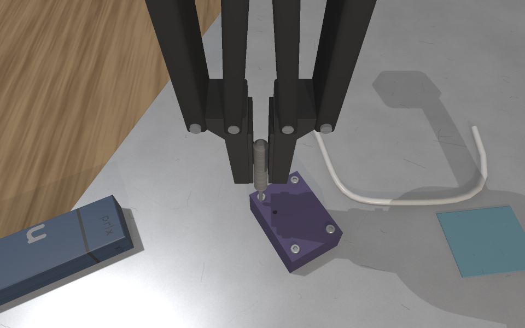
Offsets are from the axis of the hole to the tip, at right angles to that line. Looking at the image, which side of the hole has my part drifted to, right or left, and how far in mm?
Left, 8.9 mm
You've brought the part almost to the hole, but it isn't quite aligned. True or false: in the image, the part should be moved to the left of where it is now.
False
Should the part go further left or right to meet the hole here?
right
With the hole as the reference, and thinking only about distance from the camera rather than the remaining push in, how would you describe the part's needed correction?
Closer to the camera
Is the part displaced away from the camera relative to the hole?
Yes
